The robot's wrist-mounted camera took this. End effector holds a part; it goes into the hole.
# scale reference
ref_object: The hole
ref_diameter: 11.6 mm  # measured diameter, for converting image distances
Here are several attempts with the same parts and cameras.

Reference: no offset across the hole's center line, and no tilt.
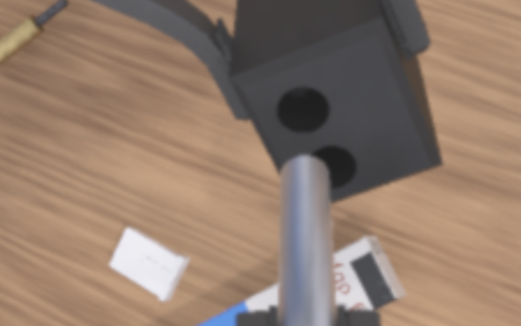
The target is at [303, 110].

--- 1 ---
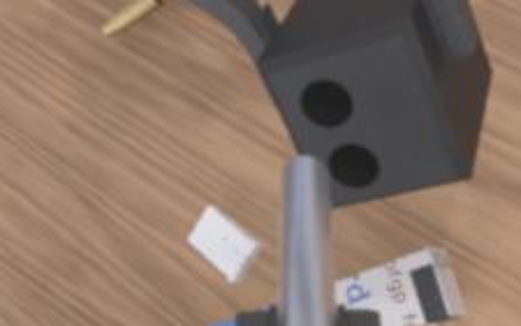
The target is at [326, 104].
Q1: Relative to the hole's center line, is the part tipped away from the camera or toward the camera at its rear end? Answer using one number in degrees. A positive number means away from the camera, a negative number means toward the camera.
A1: -5
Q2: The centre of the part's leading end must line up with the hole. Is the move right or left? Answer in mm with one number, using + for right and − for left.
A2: -2
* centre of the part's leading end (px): [304, 176]

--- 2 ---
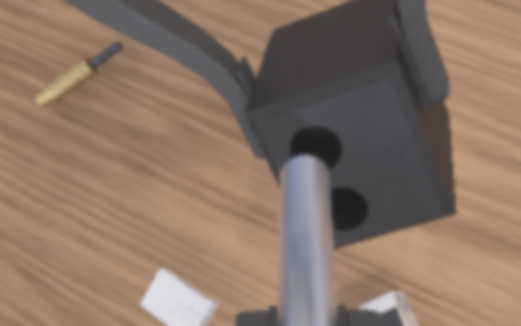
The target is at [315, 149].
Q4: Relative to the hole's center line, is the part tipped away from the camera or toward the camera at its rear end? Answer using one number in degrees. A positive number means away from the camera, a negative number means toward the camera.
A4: 3
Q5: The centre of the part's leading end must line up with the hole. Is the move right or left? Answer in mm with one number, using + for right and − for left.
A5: 1
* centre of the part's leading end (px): [304, 176]
